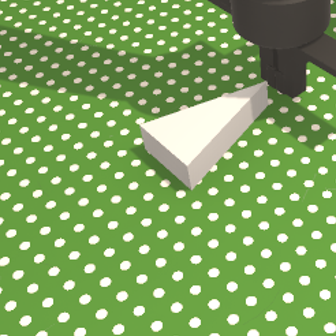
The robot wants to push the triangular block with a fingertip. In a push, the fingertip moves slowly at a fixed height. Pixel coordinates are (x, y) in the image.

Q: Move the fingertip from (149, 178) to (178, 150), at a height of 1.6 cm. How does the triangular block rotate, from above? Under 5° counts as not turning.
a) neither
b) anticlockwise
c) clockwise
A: a
